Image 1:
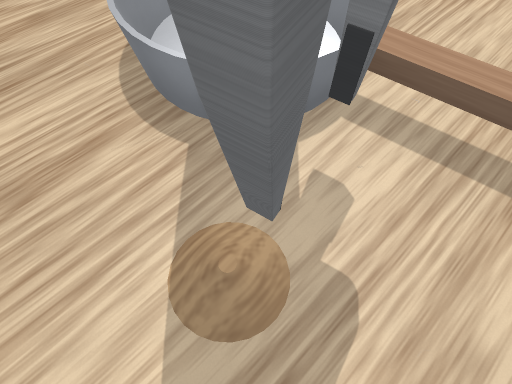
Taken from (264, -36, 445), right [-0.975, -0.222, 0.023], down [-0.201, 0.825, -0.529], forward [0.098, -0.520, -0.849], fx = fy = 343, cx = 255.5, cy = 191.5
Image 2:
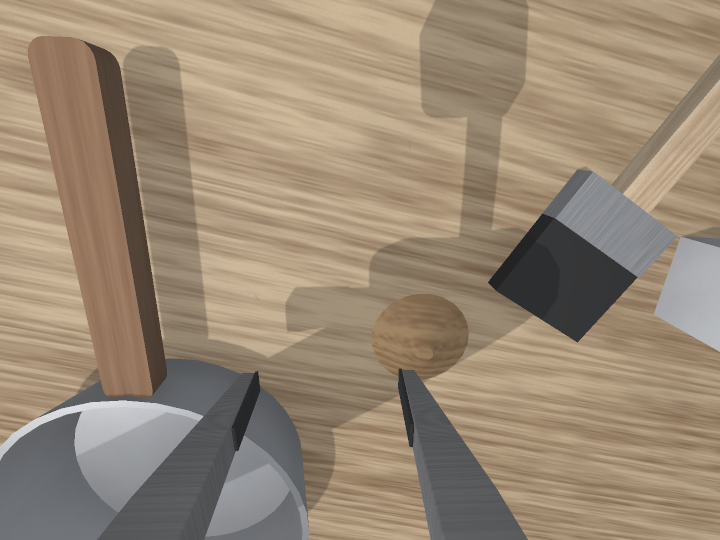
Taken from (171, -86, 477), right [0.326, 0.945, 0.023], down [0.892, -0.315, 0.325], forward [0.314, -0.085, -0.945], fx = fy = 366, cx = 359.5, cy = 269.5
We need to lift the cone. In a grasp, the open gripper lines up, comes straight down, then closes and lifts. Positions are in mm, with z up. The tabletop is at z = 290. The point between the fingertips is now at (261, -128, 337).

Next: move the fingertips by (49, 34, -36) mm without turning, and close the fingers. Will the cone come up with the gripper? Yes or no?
No

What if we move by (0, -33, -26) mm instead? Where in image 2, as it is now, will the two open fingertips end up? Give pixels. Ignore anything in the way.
(212, 369) and (332, 366)

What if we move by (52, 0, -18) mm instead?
(307, 437) and (422, 434)

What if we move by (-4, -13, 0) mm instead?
(230, 382) and (369, 379)

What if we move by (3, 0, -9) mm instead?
(266, 373) and (397, 370)
